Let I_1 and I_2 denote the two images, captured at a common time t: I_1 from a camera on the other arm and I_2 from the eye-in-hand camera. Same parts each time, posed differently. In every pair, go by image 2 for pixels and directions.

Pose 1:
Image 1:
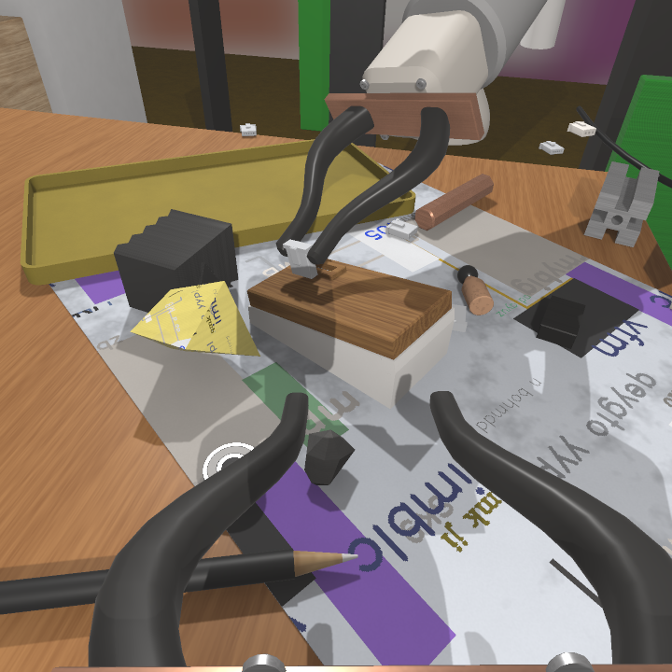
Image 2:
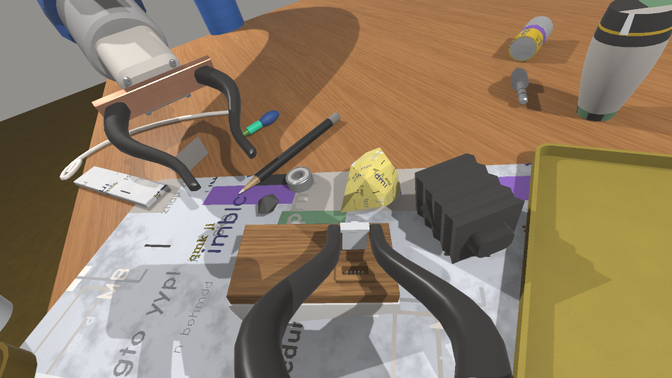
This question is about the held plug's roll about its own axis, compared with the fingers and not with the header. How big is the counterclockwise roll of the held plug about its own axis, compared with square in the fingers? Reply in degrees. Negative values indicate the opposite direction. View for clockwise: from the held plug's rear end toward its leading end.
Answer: 0
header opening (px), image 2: [354, 270]

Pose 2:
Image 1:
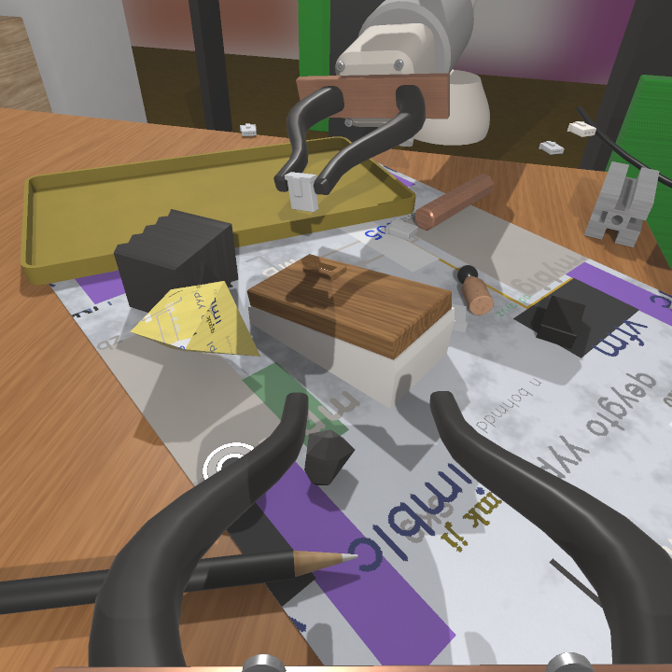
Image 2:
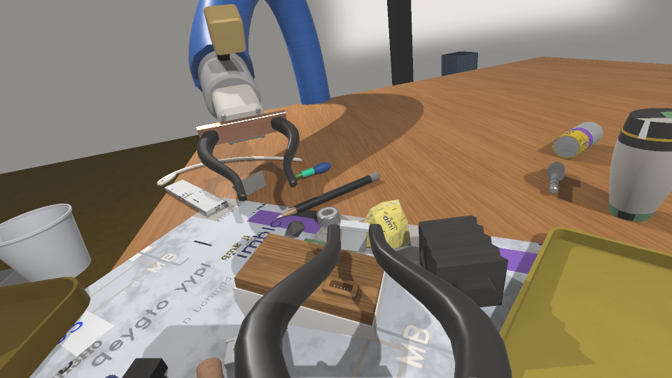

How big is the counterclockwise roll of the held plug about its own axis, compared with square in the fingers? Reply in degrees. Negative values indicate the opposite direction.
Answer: -11
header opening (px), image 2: [341, 285]
